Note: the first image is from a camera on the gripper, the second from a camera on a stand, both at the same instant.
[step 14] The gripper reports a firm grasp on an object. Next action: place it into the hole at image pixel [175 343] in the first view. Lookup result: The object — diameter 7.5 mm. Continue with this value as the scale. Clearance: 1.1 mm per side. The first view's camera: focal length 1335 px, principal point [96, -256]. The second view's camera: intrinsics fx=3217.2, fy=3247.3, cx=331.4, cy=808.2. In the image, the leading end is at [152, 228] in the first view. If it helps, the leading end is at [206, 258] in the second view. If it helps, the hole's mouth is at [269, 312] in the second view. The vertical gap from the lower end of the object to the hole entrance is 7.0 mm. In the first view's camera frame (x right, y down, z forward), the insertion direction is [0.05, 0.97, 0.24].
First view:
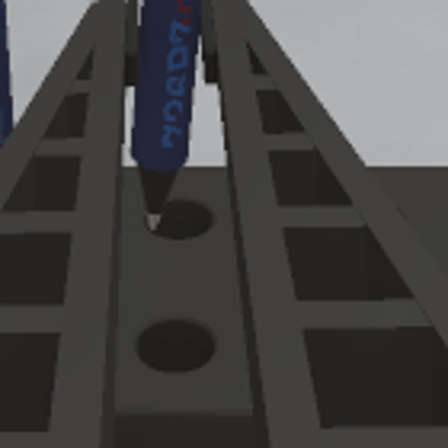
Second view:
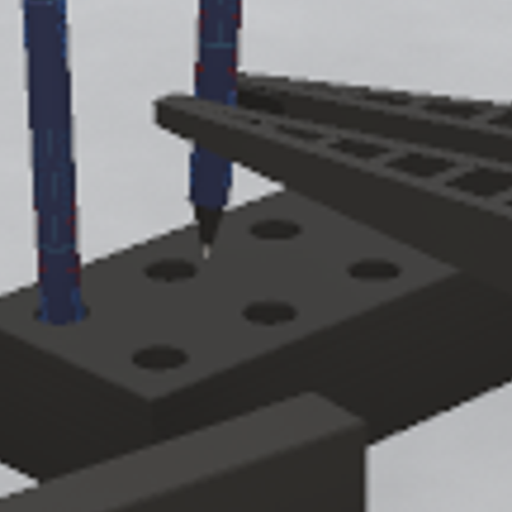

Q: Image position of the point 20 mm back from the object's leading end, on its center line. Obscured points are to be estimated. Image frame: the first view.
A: [164, 89]

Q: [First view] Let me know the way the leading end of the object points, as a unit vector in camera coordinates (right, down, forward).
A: [-0.06, 0.97, 0.24]

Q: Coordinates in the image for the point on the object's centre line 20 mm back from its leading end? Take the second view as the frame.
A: [212, 149]

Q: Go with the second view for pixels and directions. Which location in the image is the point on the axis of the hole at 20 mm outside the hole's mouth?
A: [267, 206]

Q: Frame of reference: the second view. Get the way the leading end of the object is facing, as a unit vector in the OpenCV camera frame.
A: [-0.07, 0.88, 0.47]

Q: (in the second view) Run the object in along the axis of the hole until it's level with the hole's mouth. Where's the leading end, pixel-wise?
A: [207, 295]

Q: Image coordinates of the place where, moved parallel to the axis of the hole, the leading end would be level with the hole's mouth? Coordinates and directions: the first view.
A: [154, 274]

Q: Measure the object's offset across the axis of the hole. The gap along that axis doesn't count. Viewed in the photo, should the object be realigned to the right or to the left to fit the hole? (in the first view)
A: Right

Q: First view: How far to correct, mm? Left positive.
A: -2 mm

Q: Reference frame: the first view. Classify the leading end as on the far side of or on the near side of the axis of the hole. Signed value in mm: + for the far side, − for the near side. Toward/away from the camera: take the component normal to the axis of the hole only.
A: 14

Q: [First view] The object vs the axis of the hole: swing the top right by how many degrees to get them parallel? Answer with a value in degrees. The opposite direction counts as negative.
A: -6

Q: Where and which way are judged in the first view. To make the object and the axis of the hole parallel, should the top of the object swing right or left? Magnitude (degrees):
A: 6° left

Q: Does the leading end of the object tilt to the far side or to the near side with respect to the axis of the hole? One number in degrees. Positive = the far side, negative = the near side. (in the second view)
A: -4
